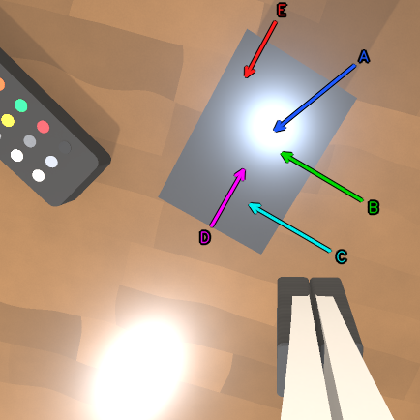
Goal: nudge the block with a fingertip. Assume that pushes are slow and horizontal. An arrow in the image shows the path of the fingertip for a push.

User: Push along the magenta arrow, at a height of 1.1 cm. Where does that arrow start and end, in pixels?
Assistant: From (211, 225) to (243, 170)

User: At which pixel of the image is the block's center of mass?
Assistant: (258, 144)

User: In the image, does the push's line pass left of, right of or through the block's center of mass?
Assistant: Through it

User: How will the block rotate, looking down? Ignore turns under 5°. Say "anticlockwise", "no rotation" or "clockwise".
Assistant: no rotation
